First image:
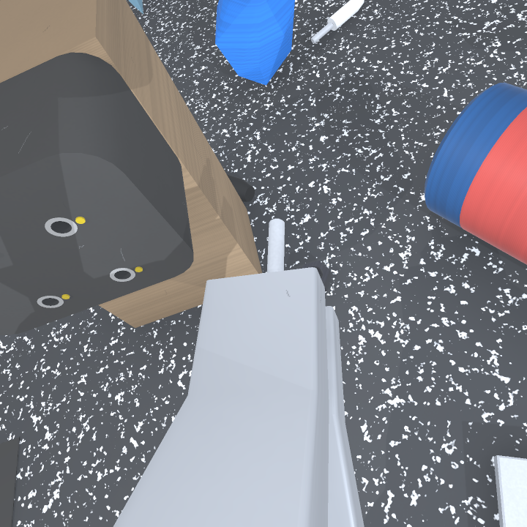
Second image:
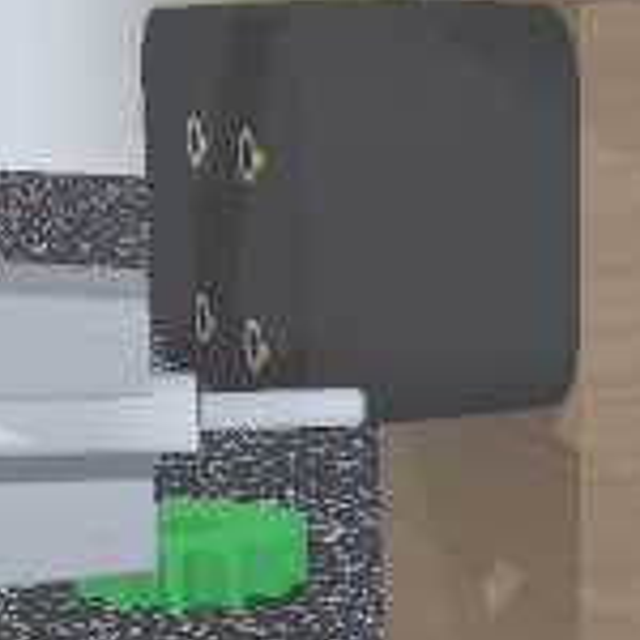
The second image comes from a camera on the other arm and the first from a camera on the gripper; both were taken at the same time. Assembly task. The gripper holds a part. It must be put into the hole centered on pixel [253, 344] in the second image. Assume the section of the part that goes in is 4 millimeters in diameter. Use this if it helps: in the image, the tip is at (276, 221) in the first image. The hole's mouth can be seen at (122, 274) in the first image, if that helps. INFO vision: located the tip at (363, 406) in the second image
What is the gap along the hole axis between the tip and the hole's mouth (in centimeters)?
0.19
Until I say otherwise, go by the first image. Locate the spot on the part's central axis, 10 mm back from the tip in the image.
(275, 255)
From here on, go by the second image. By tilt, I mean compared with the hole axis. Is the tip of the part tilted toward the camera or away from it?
toward
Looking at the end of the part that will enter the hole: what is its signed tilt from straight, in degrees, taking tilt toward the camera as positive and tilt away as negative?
14.0°
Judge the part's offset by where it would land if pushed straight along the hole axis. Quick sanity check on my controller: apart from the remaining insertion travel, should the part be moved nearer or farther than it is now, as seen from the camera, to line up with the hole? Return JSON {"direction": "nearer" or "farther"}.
{"direction": "farther"}
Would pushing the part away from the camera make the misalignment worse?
No
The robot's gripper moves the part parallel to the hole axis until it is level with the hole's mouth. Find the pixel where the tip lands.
(380, 405)
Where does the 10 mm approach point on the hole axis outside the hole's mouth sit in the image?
(177, 352)
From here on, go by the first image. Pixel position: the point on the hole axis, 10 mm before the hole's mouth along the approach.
(123, 306)
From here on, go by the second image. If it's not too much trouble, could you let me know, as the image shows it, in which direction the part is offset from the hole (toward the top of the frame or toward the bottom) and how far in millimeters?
Toward the bottom of the frame, 8.3 mm
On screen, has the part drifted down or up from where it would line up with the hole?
Down
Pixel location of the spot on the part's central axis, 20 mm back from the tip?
(177, 412)
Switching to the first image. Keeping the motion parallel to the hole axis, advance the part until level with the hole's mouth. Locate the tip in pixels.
(275, 216)
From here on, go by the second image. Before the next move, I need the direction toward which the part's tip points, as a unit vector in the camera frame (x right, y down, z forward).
[1.00, -0.04, 0.05]
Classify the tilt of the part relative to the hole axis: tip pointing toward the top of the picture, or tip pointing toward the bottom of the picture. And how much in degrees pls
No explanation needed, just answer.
3.6 degrees down
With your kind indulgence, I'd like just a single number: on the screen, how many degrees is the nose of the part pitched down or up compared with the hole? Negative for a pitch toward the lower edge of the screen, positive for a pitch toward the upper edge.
-3.6°
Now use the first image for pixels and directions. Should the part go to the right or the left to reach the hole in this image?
The left
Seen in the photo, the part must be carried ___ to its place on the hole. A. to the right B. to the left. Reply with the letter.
B
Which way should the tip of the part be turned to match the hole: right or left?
Left
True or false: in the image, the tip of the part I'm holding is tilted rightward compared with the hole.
True
